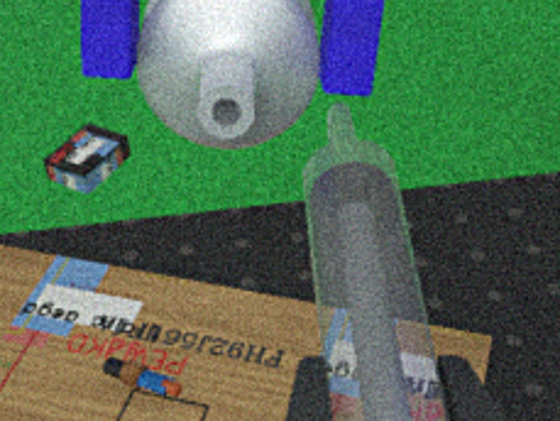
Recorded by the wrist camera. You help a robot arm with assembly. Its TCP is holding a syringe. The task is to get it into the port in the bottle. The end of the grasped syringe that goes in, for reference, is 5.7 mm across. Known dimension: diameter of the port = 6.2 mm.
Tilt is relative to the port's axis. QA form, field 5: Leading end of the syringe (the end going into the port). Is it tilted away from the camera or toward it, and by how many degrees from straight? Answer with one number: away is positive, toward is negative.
-10°
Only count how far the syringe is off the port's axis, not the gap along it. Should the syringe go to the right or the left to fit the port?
It should go to the left.
